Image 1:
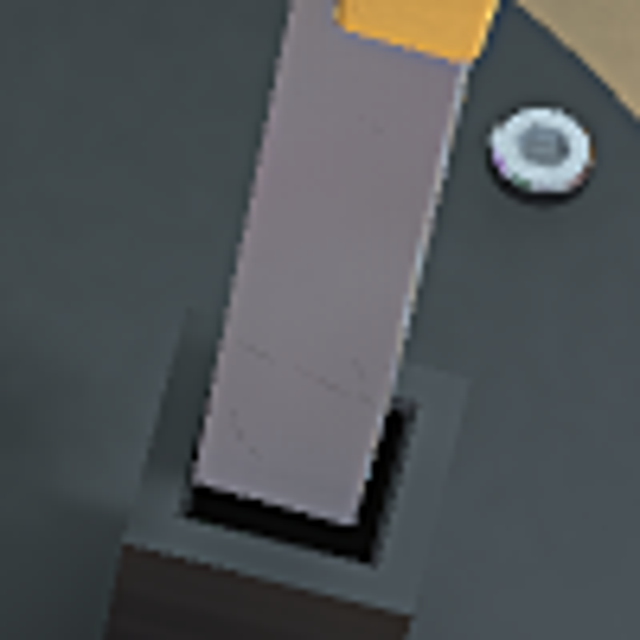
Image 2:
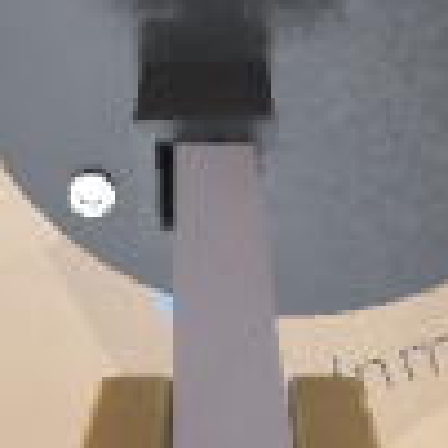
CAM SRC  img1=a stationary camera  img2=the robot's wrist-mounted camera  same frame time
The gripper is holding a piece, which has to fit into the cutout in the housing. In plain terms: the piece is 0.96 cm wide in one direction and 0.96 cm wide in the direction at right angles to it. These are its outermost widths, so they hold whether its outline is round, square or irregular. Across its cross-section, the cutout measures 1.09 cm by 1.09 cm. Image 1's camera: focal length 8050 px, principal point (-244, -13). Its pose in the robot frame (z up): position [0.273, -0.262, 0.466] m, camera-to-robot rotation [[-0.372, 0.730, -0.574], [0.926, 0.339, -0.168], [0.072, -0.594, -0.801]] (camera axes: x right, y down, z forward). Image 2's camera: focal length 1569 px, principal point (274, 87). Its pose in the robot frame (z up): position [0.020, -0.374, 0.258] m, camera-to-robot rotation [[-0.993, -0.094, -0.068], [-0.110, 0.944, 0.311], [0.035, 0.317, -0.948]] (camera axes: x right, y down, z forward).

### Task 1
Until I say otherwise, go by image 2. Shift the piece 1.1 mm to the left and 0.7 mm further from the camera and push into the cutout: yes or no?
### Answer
Yes. It's already straight, so go ahead.

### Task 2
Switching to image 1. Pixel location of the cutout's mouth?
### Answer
(298, 459)

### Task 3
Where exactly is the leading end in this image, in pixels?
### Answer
(292, 439)

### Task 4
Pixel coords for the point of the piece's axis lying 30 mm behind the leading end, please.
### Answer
(361, 130)

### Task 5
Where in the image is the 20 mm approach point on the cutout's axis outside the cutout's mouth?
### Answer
(343, 264)

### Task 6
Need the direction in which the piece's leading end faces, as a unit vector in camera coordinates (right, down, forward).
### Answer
[-0.07, 0.61, 0.79]

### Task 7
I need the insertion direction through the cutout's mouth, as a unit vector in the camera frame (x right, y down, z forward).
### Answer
[-0.07, 0.59, 0.80]

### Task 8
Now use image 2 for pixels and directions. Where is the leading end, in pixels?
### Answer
(214, 180)

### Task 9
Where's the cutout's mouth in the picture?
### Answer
(205, 184)

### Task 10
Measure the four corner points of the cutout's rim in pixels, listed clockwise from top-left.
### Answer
(159, 144), (249, 141), (251, 223), (163, 226)

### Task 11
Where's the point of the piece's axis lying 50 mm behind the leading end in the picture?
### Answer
(225, 379)

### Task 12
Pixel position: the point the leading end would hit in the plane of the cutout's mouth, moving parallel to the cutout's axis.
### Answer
(214, 179)

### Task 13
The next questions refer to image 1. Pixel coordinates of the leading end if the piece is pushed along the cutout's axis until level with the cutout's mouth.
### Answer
(291, 441)

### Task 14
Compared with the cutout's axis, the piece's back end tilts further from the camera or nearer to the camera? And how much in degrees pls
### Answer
further, 1 degree
